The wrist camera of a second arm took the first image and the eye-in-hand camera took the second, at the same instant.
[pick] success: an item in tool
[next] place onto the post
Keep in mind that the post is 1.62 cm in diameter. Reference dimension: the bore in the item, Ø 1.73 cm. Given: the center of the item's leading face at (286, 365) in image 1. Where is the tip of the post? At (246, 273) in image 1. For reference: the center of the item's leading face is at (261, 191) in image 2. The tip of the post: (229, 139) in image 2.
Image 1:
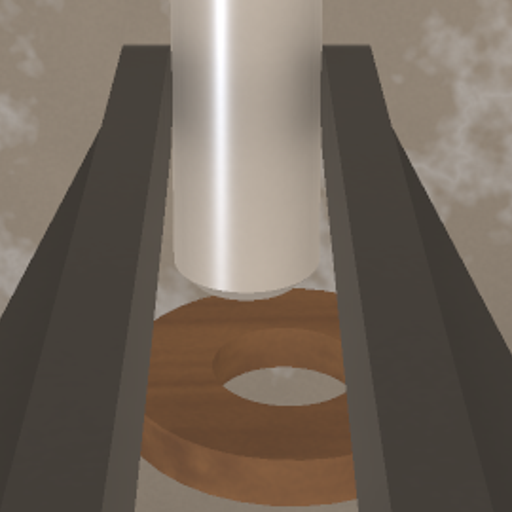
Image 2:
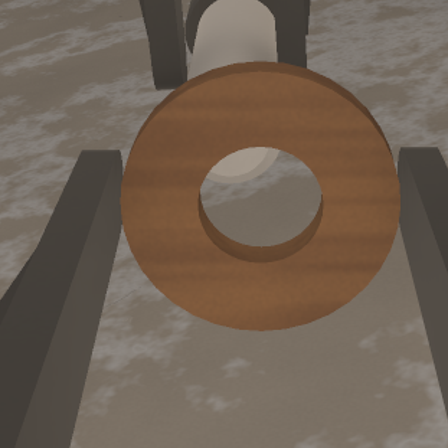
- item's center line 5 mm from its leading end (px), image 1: (285, 403)
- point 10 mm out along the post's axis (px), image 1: (246, 353)
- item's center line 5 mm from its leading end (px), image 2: (260, 204)
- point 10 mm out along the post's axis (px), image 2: (227, 163)
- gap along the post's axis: 13 mm
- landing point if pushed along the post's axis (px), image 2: (261, 156)
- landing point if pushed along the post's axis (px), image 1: (287, 260)
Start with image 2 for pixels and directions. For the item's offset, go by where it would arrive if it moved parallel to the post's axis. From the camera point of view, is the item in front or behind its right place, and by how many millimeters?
Behind, 3 mm
